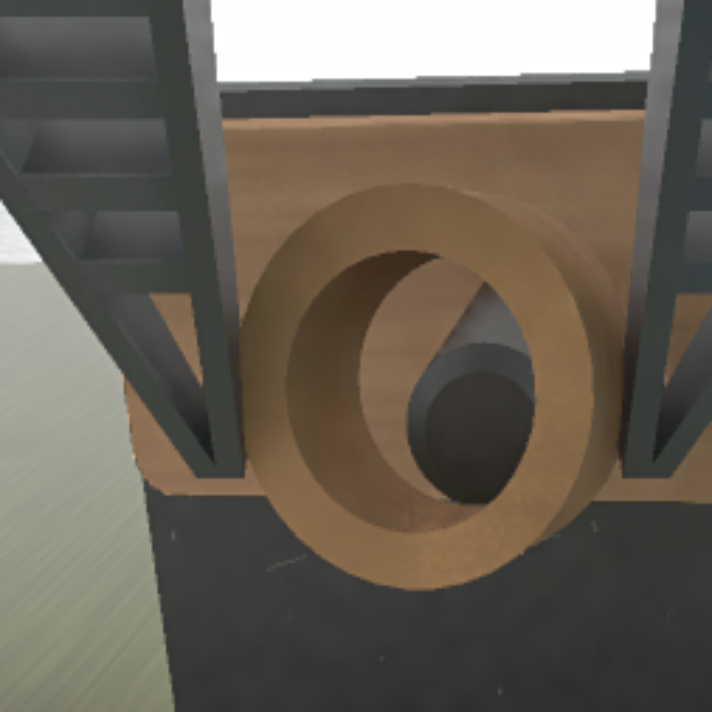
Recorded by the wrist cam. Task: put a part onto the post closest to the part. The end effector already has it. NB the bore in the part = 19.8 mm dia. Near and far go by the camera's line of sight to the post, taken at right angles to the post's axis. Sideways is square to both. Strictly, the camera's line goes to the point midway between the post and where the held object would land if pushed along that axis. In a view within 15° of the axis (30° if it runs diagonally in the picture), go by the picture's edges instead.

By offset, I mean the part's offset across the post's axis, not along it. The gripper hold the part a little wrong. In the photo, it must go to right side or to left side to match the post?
Right side
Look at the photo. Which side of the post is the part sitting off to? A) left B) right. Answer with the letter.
A
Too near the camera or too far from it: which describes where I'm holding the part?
Too near the camera.
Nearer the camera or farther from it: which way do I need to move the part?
Farther from it.
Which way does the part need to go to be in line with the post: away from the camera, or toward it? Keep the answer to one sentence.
It needs to go away from the camera.
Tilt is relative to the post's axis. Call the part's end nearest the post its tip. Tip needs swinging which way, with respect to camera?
Toward the camera.
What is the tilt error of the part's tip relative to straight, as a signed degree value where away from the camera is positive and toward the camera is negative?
+3°
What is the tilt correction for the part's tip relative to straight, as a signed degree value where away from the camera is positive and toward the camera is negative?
-3°
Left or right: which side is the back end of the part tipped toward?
Left
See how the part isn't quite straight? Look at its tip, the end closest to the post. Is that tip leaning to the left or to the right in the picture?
Right
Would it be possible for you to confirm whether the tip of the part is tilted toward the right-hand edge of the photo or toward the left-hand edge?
It is tilted toward the right-hand edge.
